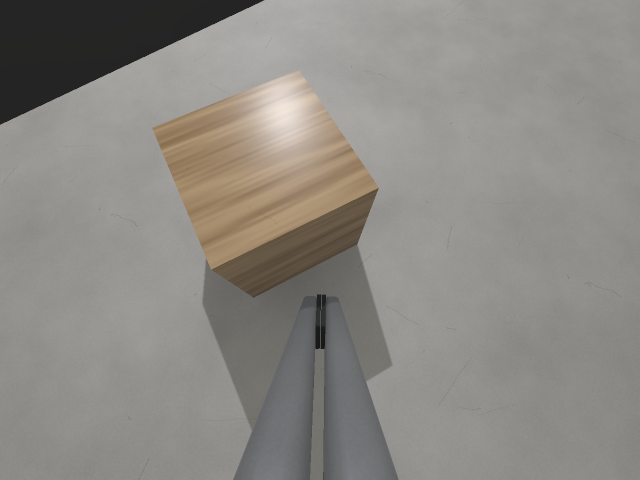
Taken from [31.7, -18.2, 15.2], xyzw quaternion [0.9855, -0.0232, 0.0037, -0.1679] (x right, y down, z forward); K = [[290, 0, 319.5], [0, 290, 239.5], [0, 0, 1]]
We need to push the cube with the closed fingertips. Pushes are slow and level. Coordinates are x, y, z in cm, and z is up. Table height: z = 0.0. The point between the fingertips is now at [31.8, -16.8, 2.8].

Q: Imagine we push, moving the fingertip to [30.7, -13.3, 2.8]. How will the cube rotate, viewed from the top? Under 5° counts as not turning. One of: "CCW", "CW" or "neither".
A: neither

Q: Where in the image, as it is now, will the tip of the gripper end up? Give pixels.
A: [293, 230]

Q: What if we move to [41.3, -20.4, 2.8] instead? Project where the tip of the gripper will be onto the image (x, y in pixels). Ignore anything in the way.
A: [572, 388]
